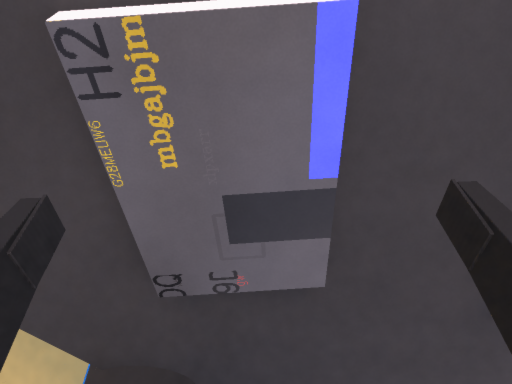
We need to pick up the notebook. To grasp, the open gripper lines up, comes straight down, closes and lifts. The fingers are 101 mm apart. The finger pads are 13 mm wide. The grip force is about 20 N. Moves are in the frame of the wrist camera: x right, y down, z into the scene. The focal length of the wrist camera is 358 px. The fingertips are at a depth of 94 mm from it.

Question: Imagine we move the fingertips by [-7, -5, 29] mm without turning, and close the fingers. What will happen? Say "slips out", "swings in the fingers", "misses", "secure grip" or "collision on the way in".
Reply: misses

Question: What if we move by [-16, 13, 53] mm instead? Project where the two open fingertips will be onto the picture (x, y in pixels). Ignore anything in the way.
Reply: [89, 237] and [335, 227]

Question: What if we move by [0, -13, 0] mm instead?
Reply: [57, 163] and [442, 149]
